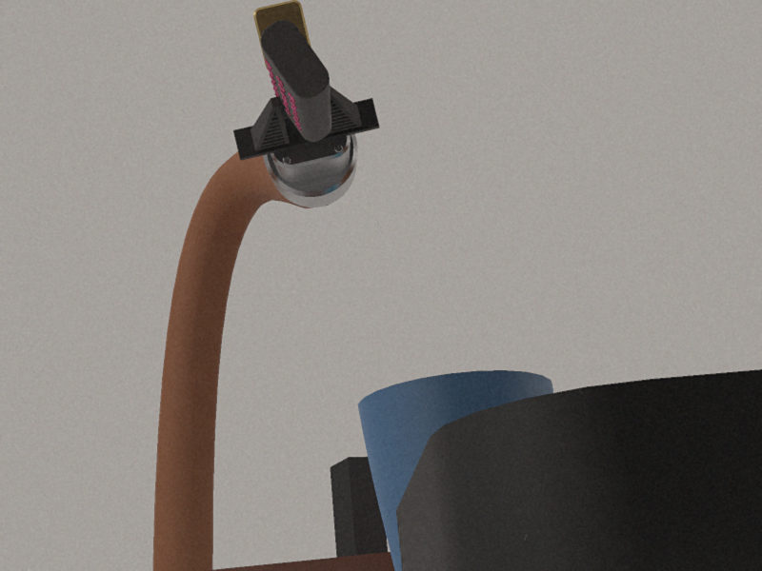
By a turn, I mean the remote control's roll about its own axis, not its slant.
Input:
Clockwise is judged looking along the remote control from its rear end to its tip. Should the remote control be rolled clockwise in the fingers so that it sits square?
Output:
no
